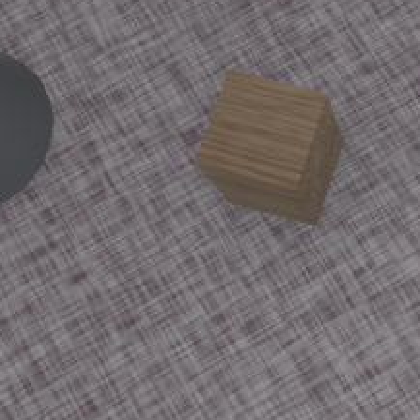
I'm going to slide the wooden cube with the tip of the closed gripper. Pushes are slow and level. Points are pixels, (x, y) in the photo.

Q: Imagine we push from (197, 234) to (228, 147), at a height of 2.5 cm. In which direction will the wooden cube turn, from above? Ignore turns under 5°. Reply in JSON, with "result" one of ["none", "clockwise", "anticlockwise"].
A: {"result": "clockwise"}
